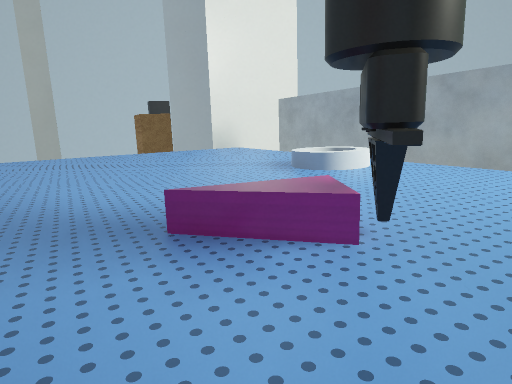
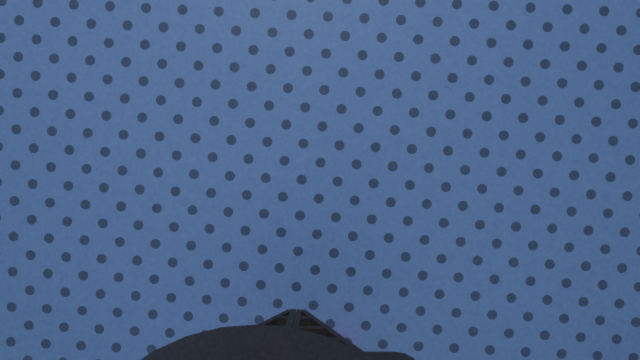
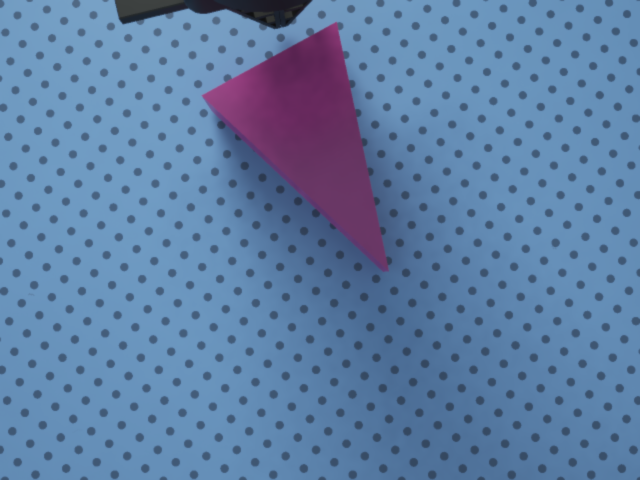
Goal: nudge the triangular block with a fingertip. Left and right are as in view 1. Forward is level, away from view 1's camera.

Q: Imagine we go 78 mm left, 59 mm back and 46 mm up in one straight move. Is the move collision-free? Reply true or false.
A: false
